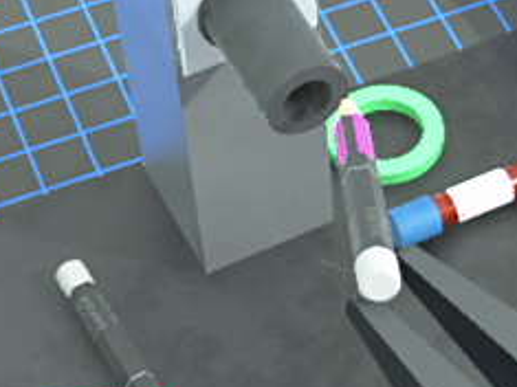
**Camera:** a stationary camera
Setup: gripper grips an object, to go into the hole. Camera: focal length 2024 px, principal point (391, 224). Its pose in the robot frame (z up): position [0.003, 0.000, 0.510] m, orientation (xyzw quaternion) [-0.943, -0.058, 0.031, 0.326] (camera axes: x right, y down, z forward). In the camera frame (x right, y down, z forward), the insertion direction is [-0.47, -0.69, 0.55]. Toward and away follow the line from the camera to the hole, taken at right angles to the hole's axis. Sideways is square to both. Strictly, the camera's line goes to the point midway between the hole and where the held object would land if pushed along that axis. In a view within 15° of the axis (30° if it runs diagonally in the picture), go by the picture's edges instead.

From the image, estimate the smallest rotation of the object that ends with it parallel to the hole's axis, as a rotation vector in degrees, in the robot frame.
[20, 14, 20]
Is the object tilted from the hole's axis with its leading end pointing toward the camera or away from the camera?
Away
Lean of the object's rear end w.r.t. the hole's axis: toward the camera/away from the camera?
Toward
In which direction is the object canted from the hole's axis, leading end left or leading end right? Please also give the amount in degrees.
Right, 10°
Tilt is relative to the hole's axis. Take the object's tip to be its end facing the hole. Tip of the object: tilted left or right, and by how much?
Right by 10°
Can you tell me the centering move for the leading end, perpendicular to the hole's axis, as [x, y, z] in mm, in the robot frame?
[-7.7, -5.4, -0.2]
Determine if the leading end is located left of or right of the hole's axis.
Right
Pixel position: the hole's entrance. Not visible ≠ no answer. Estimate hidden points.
(307, 100)
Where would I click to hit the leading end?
(345, 95)
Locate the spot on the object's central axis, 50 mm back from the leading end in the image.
(360, 181)
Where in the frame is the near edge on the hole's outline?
(298, 86)
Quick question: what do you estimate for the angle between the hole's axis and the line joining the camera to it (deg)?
52°
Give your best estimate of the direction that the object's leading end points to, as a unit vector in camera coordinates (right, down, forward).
[-0.10, -0.47, 0.88]
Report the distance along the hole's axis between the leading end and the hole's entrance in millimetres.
3.3 mm
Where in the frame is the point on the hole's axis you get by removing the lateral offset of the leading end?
(313, 108)
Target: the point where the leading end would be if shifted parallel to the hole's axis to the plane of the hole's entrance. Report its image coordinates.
(339, 87)
